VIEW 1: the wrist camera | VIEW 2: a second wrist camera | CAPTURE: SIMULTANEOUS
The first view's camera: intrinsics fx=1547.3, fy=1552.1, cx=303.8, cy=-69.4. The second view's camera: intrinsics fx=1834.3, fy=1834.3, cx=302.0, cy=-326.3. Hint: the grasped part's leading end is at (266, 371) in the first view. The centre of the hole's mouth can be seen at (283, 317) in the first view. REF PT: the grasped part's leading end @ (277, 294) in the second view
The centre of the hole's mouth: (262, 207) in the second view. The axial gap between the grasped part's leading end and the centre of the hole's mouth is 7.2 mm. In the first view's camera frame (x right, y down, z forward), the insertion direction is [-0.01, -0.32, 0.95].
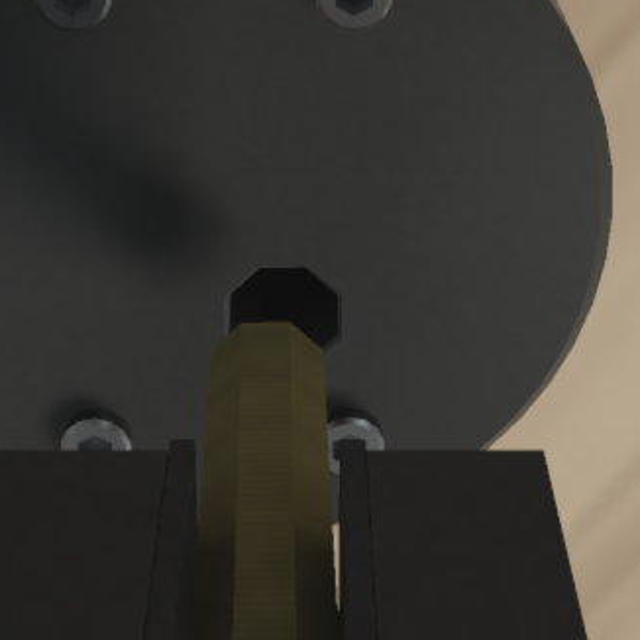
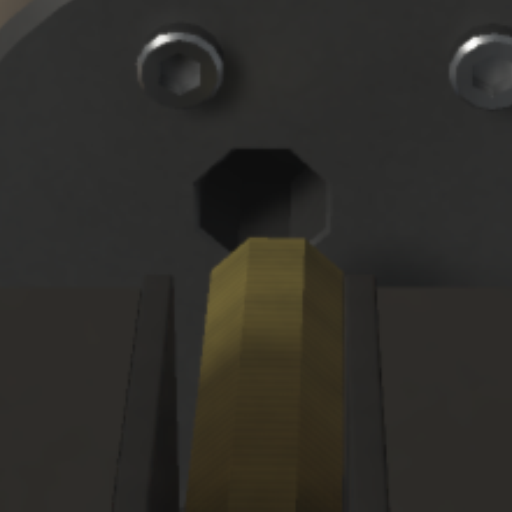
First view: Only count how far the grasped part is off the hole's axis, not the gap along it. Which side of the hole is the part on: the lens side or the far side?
the lens side
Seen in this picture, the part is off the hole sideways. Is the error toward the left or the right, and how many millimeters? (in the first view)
Toward the left, 1 mm
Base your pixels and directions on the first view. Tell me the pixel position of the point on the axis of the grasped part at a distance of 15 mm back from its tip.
(265, 536)
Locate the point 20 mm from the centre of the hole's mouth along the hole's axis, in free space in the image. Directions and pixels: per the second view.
(250, 450)
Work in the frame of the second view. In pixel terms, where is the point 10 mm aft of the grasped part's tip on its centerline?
(270, 420)
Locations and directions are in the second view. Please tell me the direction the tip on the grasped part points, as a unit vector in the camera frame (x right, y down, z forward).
[0.02, -0.30, 0.95]
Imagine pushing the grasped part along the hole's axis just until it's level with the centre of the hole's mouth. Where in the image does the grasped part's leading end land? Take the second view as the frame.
(280, 217)
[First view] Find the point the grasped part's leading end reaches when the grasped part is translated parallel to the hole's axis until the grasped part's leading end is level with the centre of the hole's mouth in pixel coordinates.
(267, 308)
